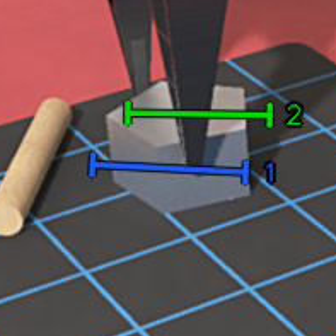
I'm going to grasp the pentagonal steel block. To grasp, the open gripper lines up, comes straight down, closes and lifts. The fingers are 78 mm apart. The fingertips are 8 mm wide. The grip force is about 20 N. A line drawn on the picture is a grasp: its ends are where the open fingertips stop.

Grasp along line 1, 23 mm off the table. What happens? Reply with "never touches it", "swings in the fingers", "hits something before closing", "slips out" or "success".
slips out
